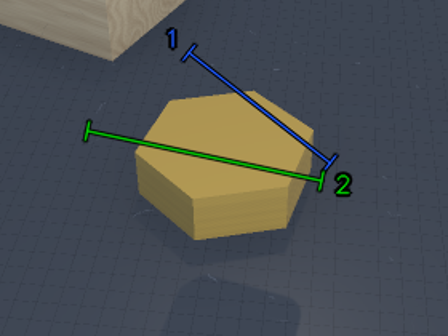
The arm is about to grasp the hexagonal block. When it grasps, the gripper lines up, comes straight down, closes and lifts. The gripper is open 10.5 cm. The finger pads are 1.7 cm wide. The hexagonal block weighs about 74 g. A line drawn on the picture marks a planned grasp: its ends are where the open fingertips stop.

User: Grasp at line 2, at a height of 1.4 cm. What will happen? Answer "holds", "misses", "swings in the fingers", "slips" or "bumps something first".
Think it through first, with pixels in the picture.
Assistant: Open fingertips: [87, 130] and [321, 180]
Way in: clear.
The fingers overlap it by 0.9 cm from their tips.
Width at the pads: 6.4 cm
Once gripped, the pads press on it head-on.
Weight: about 74 g
Center of mass: [225, 161], 0.2 cm horizontally from the middle of where it's gripped
The pads can hold that.
Answer: holds
